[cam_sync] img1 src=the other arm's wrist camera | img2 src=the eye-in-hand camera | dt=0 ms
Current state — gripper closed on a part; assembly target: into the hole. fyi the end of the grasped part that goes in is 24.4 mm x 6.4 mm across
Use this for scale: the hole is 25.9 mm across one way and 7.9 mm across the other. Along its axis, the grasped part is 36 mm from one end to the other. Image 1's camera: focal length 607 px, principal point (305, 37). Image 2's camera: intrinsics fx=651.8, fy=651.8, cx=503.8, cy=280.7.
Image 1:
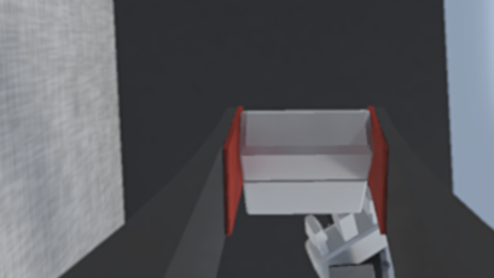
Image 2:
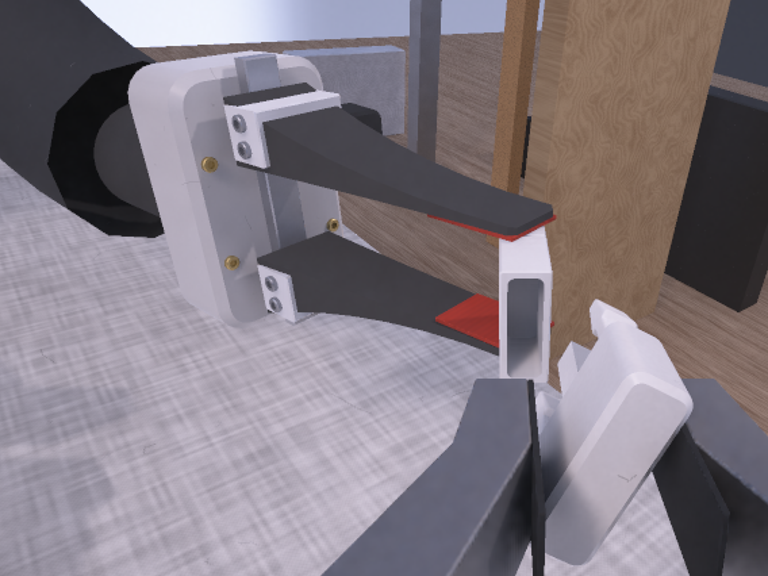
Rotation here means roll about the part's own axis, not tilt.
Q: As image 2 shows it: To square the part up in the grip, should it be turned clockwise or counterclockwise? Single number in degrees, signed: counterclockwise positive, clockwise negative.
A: 28
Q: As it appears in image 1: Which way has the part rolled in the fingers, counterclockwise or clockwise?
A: counterclockwise
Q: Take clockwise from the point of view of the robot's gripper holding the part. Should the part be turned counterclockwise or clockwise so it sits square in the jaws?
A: counterclockwise
